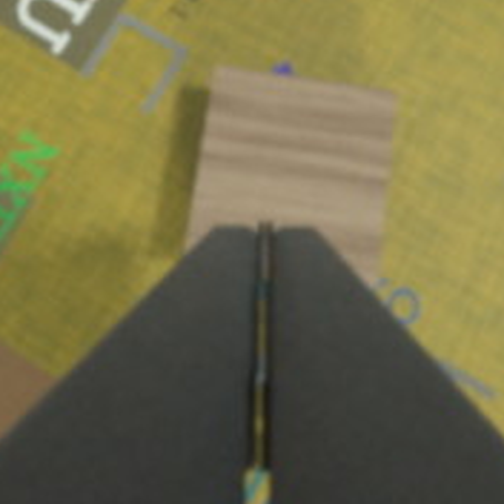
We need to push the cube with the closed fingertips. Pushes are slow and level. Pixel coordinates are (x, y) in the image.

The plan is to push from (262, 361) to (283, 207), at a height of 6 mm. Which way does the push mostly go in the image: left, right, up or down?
up

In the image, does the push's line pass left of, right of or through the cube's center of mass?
Through it

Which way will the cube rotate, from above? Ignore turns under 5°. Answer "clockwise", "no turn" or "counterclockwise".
no turn
